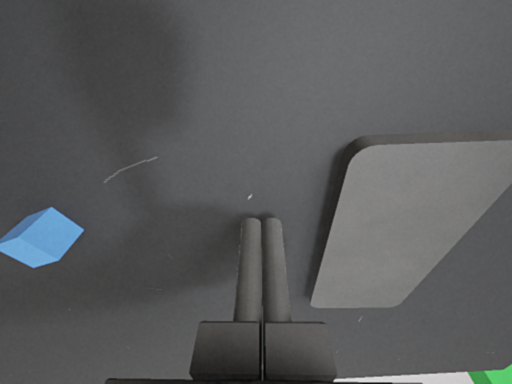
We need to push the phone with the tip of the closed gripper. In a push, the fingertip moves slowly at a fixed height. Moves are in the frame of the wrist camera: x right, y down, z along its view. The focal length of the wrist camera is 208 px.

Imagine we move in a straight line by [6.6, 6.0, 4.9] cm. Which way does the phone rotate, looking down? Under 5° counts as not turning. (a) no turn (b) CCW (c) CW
b

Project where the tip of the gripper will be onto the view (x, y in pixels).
[341, 292]
